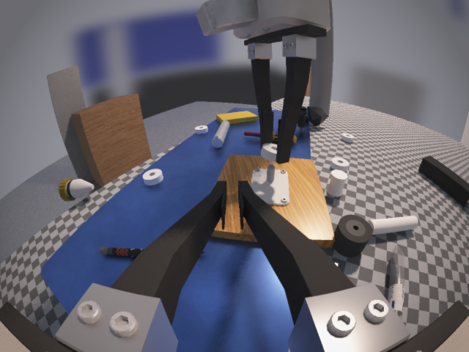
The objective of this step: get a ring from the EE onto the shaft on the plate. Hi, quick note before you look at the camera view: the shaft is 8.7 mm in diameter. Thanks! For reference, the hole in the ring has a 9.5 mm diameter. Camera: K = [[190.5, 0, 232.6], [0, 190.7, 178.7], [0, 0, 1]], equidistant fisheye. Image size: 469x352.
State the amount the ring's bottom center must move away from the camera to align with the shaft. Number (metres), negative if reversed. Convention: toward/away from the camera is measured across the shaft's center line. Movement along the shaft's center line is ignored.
+0.0002
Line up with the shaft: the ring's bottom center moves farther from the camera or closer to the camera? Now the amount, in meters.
0.0002 m farther
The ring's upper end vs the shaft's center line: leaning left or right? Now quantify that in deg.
11° right
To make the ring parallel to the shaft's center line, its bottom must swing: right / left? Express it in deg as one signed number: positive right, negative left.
+11
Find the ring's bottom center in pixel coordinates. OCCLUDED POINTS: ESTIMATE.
x=273, y=156
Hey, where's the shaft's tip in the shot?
x=271, y=165
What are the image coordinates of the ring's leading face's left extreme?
x=260, y=153
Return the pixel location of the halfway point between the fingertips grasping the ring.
x=273, y=154
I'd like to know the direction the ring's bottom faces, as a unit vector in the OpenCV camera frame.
[-0.16, 0.84, 0.52]
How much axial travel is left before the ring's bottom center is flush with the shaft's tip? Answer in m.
0.0108 m
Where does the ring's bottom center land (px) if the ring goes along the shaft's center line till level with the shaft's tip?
x=272, y=165
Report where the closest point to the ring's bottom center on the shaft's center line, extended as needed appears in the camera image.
x=271, y=156
